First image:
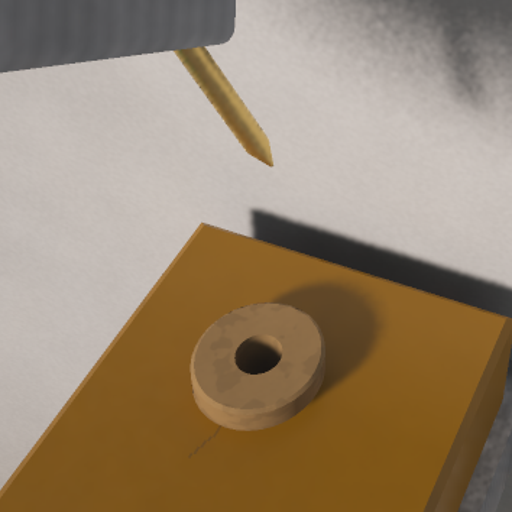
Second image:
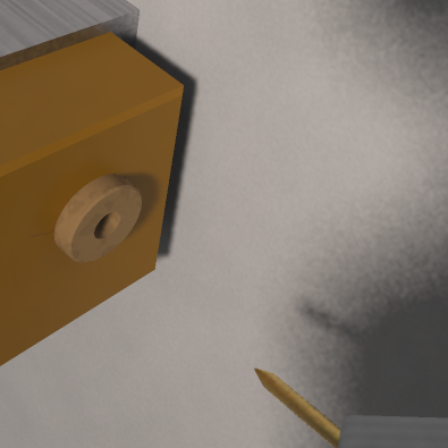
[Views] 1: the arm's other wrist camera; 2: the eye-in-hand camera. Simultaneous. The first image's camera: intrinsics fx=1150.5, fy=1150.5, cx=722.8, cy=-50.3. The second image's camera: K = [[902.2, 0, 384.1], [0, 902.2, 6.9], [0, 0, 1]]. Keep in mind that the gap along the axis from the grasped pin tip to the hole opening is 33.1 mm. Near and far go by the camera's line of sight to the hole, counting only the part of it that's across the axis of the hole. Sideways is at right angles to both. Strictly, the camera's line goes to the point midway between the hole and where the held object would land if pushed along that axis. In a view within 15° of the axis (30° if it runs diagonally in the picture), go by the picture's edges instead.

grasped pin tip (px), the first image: [272, 165]
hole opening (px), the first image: [258, 354]
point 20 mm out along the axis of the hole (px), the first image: [250, 243]
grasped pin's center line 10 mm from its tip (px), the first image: [226, 101]
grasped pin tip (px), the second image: [255, 368]
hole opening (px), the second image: [107, 225]
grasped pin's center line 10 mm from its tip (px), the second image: [298, 405]
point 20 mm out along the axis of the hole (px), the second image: [194, 301]
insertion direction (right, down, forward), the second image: [-0.77, -0.46, 0.44]
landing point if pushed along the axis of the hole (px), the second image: [107, 237]
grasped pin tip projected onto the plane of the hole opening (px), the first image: [281, 360]
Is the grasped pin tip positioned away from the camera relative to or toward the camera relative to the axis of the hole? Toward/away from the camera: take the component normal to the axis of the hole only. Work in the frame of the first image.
toward
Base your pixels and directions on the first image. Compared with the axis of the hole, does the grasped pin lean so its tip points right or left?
right
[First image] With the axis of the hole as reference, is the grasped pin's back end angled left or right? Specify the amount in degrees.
21° left
